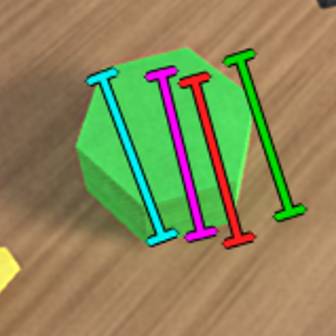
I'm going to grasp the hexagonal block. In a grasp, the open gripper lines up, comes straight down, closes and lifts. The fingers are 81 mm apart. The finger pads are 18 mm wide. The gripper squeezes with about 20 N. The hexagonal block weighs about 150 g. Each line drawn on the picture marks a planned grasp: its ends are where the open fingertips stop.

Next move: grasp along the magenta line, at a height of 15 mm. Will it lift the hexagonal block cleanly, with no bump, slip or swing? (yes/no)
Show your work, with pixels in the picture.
Open fingertips: [161, 73] and [201, 234]
Way in: clear.
The fingers overlap it by 28 mm from their tips.
Width at the pads: 67 mm
Once gripped, the pads press on it about 5° from head-on.
Weight: about 150 g
Center of mass: [167, 145], 6 mm horizontally from the middle of where it's gripped
The pads can hold that.
Answer: yes
